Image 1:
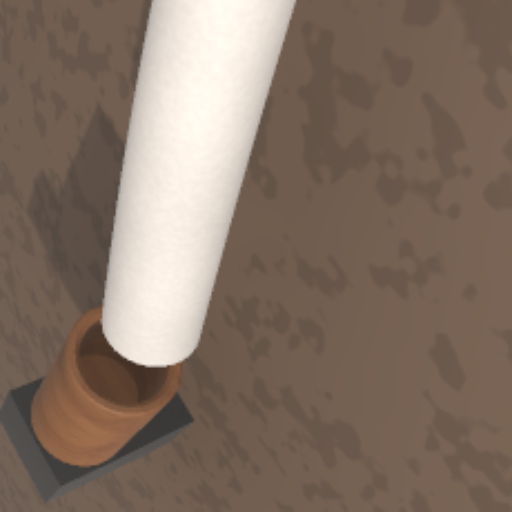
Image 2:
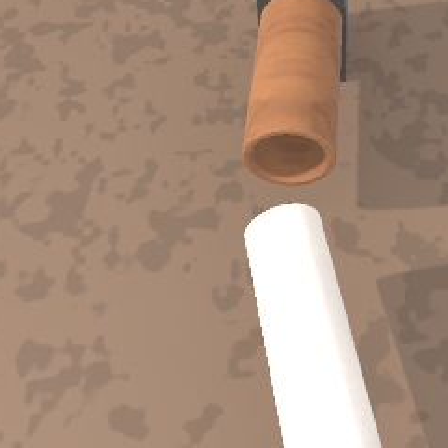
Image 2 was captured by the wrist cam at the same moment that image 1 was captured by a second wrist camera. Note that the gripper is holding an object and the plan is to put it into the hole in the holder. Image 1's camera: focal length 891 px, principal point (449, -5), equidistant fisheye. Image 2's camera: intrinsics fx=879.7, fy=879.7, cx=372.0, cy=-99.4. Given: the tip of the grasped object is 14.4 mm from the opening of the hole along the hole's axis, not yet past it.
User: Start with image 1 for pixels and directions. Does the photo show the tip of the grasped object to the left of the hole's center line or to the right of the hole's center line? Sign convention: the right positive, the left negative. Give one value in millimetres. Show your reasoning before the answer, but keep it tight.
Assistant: Tip at (151, 324), hole at (125, 358)
Gap along the axis ≈ 14.4 mm
Pushed straight in, it lands at (126, 357)
Its miss has a component of 0.6 px to the right
Scale that way ≈ 6.57 px/mm
Offset = 0.6 / 6.57 = 0.1 mm
=> 0.1

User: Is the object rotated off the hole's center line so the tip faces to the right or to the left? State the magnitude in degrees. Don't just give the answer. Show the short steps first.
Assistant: Tip at (151, 324)
50 mm back along its center line: (214, 35)
If it were straight, that would be at (296, 135)
The difference has a component of 97.3 px to the left
At about 10.01 px/mm, that's 97.3 / 10.01 = 9.7 mm
Its tail end leans asin(9.7 / 50) = 11° that way, so its tip points to the right
=> right, 11°

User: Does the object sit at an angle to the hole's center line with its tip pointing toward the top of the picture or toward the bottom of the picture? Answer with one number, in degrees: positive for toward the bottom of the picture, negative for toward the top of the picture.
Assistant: 12
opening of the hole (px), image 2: (289, 159)
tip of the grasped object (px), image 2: (282, 227)
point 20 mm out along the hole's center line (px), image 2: (280, 256)
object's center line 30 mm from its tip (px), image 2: (321, 397)
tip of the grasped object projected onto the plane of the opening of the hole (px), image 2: (289, 159)

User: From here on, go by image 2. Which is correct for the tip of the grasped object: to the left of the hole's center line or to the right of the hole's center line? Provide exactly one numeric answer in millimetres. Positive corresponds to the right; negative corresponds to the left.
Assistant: 0.0

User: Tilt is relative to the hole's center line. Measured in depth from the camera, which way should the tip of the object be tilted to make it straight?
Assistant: Toward the camera

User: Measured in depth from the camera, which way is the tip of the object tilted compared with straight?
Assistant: Away from the camera
